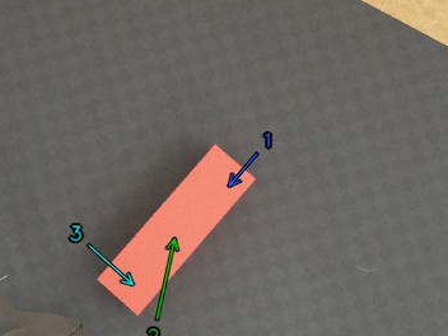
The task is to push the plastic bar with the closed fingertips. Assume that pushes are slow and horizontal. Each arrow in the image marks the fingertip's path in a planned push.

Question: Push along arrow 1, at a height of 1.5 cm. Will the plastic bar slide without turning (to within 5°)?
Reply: Yes.
